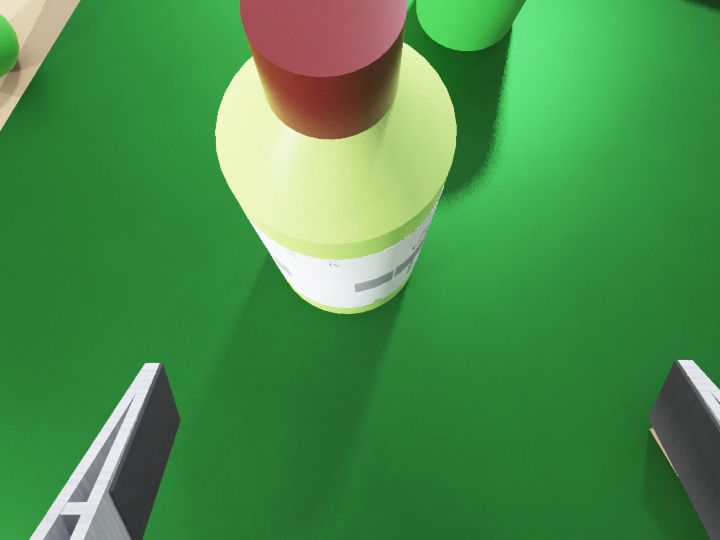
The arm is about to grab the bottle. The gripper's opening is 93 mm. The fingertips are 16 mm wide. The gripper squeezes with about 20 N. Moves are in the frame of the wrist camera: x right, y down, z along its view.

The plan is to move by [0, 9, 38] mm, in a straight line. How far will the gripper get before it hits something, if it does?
All the way

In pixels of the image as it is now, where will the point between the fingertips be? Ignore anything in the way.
[401, 394]

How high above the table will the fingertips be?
76 mm
